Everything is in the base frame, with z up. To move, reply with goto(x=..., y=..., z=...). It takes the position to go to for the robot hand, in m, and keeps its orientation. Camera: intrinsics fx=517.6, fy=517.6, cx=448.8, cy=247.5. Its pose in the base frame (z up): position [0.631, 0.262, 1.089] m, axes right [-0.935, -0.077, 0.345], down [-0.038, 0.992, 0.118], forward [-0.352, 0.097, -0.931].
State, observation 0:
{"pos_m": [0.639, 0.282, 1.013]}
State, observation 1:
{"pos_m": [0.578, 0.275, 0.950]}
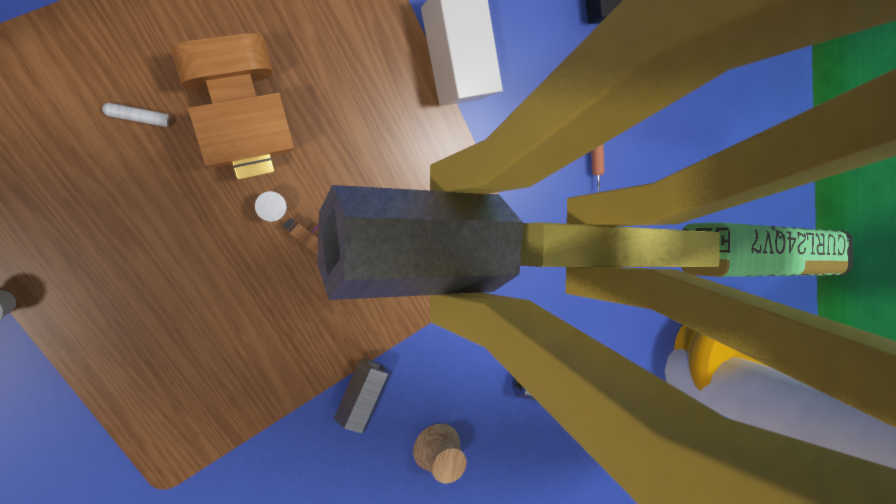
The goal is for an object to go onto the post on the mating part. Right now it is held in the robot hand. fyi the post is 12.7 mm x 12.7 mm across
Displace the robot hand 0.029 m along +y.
goto(x=0.578, y=0.304, z=0.950)

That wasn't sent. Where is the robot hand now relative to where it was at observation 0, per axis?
[-0.061, -0.007, -0.063]

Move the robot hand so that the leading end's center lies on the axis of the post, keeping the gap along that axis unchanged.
goto(x=0.578, y=0.275, z=0.951)
